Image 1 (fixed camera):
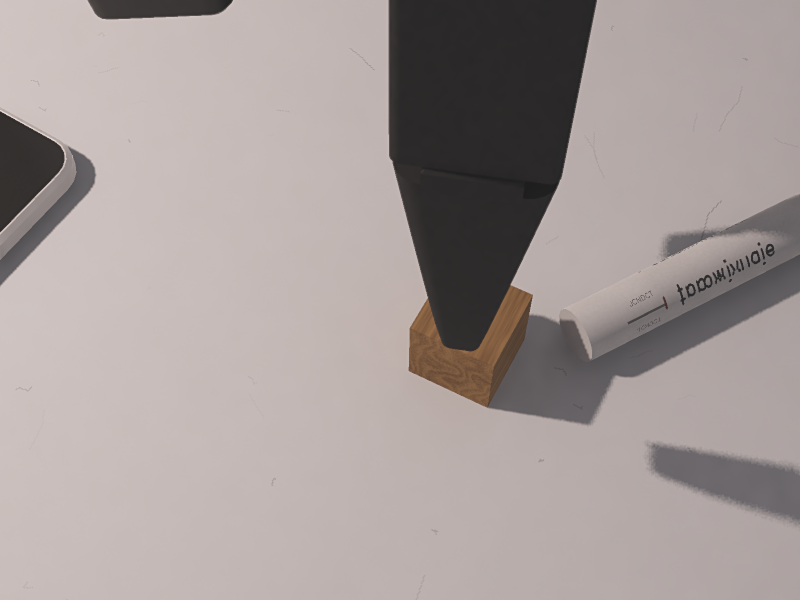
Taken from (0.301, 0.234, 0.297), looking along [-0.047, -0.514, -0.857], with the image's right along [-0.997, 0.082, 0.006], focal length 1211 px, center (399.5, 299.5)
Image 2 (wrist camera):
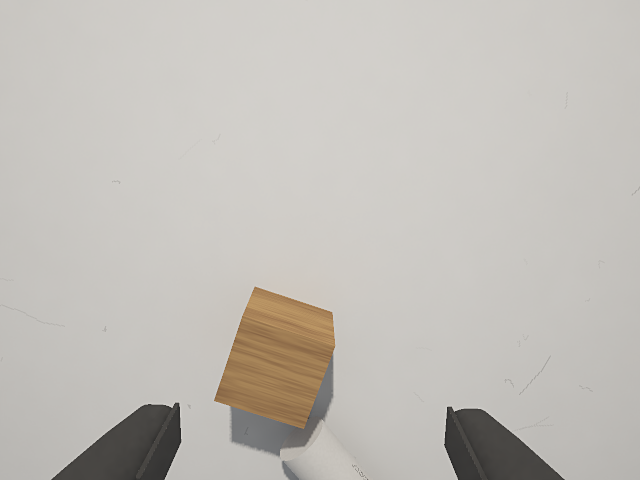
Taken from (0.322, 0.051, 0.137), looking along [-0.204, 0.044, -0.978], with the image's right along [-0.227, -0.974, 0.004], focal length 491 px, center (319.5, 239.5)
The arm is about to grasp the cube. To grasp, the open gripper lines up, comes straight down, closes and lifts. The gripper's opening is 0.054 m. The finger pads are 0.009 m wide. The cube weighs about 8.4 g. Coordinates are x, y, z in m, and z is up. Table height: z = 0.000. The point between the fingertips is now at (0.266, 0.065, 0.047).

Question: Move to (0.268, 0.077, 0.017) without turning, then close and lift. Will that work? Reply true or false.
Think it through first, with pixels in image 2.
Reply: Open fingertips: (167, 361) and (371, 364)
Their height above the table: 0.017 m
Way in: clear.
The fingers overlap it by 0.007 m from their tips.
Width at the pads: 0.027 m
Once gripped, the pads press on it about 15° from head-on.
Weight: about 8.4 g
Center of mass: (277, 353), 0.001 m horizontally from the middle of where it's gripped
The pads can hold that.
Answer: true
